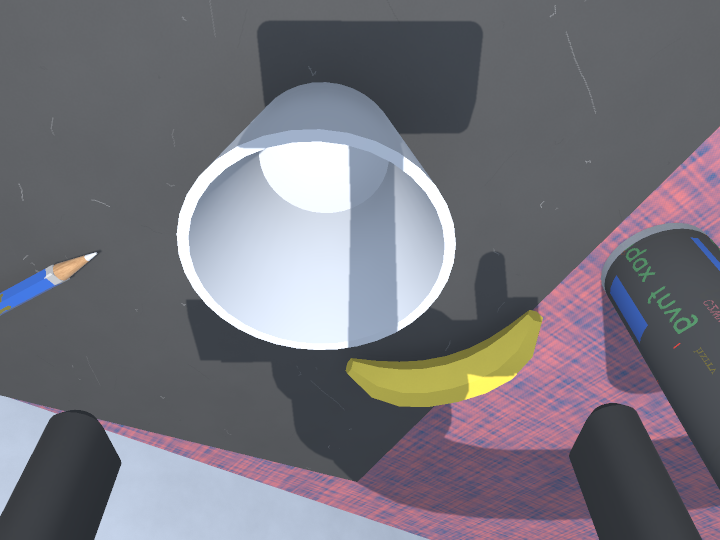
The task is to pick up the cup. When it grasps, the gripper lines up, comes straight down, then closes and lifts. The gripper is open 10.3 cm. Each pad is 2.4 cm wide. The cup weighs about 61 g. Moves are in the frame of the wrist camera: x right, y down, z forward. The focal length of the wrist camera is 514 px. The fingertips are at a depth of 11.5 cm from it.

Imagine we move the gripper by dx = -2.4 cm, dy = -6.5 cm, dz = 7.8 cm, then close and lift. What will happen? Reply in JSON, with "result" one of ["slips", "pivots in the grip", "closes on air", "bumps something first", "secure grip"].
{"result": "bumps something first"}

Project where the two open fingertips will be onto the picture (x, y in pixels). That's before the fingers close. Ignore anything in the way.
(150, 194) and (425, 193)

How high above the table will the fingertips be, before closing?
3.2 cm
